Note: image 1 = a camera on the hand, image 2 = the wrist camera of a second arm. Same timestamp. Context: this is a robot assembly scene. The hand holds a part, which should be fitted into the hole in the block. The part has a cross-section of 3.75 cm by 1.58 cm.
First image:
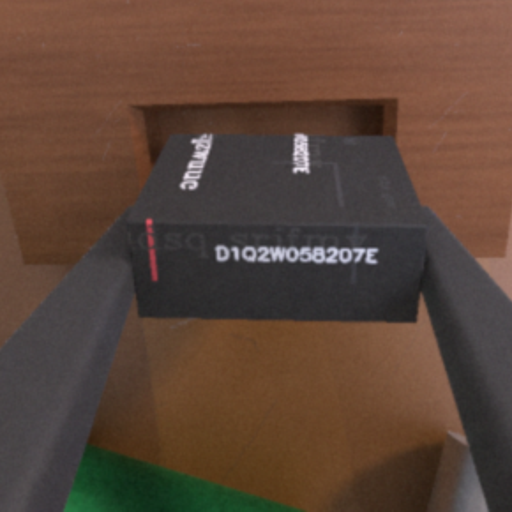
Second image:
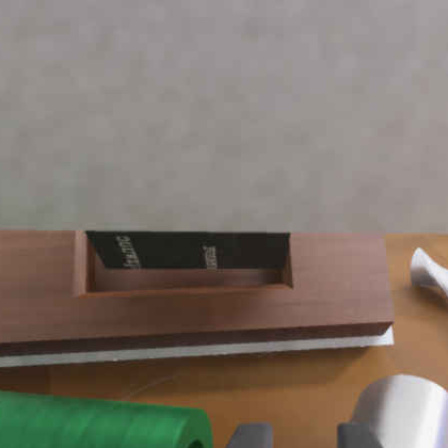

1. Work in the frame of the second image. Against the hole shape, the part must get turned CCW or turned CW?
CCW
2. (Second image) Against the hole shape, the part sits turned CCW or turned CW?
CW
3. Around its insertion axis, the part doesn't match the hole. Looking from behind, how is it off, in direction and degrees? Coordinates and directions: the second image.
Clockwise by 2°
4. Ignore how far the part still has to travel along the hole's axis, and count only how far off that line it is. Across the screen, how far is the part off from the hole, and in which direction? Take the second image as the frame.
3.0 mm to the right
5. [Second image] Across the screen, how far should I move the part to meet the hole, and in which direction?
3.0 mm to the left
